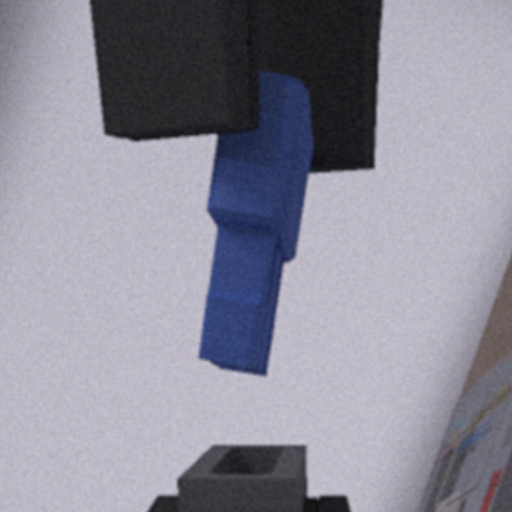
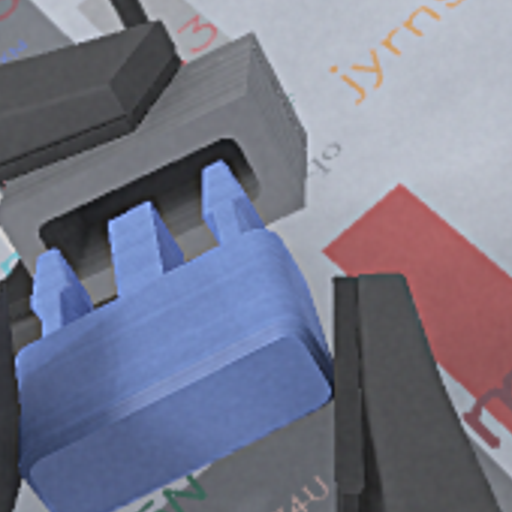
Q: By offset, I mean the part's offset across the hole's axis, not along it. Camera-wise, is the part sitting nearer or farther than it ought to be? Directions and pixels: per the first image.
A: farther
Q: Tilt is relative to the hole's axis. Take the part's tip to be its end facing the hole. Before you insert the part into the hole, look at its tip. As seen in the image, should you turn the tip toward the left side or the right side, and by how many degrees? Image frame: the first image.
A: The right side, 10 degrees
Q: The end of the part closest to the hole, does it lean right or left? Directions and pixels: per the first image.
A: It leans left.
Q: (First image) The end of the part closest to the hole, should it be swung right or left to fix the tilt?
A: It should be swung right.
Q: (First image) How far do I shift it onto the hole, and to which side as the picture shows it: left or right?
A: 1.7 mm to the right
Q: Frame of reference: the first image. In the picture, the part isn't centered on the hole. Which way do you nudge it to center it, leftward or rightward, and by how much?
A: Rightward, 1.7 mm
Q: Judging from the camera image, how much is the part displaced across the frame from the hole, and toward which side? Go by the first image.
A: 1.7 mm toward the left
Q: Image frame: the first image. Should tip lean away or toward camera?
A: away
